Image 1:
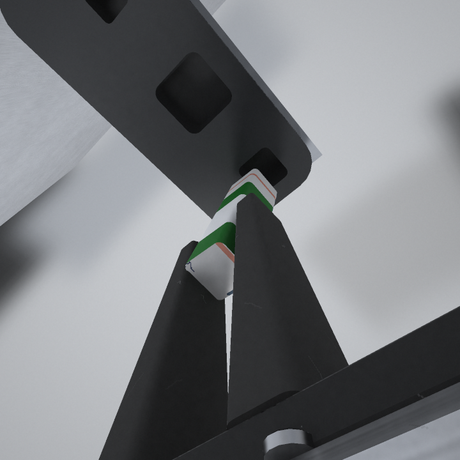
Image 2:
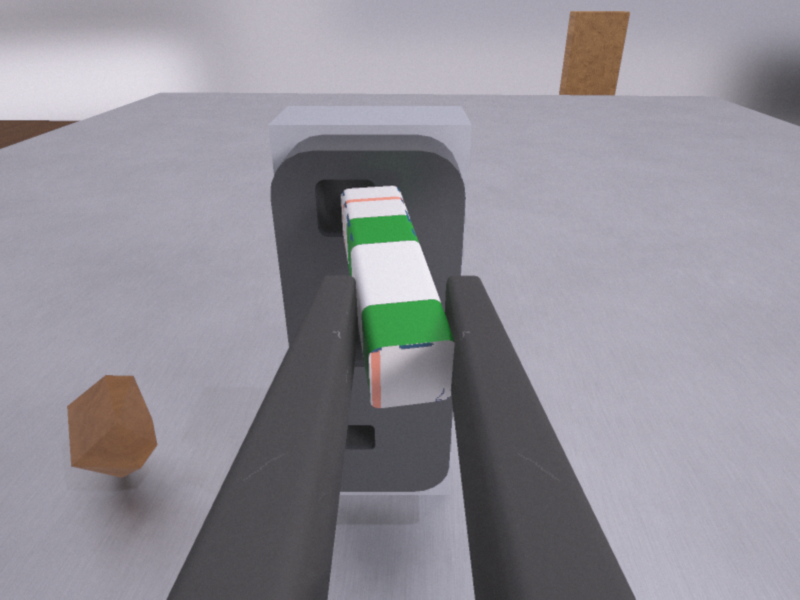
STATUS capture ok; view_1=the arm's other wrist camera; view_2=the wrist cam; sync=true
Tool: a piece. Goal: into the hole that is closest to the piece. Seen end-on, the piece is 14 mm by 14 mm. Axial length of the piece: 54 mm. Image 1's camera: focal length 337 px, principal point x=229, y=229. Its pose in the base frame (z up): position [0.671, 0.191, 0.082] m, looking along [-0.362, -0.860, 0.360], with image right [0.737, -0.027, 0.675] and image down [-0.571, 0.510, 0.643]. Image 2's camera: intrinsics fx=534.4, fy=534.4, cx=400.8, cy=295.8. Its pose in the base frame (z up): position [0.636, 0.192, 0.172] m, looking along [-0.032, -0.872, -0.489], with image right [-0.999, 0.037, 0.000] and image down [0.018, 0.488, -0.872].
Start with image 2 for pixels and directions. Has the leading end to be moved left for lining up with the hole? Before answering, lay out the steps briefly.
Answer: Leading end at x=371, y=214, hole at x=346, y=209
Gap along the axis ≈ 6.9 mm
Pushed straight in, it lands at x=372, y=204
Its miss has a component of 24.5 px right
Scale that way ≈ 3.97 px/mm
Offset = 24.5 / 3.97 = 6.2 mm
=> Yes

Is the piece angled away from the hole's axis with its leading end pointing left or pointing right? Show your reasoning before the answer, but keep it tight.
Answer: Leading end at x=371, y=214
50 mm back along its center line: x=407, y=357
If it were straight, that would be at x=356, y=324
The difference has a component of 59.3 px right
At about 6.06 px/mm, that's 59.3 / 6.06 = 9.8 mm
Its tail end leans asin(9.8 / 50) = 11° that way, so its leading end points left
=> Left

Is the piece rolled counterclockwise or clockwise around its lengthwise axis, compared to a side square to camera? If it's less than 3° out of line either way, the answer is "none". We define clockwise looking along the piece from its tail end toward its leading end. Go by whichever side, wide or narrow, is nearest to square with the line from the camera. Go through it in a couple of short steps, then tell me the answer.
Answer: Across its leading end, its midline runs from x=342, y=216 to x=399, y=211
Square to the camera, that would run from x=343, y=221 to x=399, y=206
So it's rolled about 11° clockwise
=> Clockwise

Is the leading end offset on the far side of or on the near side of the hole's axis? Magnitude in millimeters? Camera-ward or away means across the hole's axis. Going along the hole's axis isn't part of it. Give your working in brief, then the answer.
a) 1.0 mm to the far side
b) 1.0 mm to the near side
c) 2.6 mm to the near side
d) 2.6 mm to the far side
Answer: Image 2: leading end at x=371, y=214, hole at x=346, y=209
Image 1: leading end at x=253, y=190, hole at x=263, y=171
Let g be the gap along the axis, d the offset away from image 2's camera, and s the offset to the right in image 2
s ≈ 6.2 mm
In image 2 it looks -0.4 mm out along the axis: 0.35 g + 0.93 d - 0.06 s = -0.4
In image 1 it looks 6.2 mm out along the axis: 0.35 g - 0.91 d + 0.22 s = 6.2
Solving: g = 6.9 mm, d = -2.6 mm
=> c

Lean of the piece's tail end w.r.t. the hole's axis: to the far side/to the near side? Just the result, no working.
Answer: Far side

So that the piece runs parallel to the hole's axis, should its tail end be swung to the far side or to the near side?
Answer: Near side

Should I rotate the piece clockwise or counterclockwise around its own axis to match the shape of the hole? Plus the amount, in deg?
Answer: 0°
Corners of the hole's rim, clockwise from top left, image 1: x=236, y=170, x=265, y=144, x=290, y=172, x=260, y=196
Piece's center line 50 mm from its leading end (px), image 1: x=223, y=263
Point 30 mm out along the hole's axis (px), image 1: x=271, y=203
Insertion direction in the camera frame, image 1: [0.00, -0.49, 0.87]
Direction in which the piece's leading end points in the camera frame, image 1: [0.22, -0.48, 0.85]
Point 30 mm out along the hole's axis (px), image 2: x=333, y=259
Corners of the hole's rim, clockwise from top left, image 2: x=314, y=179, x=376, y=179, x=377, y=237, x=318, y=237
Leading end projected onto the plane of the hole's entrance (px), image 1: x=252, y=184
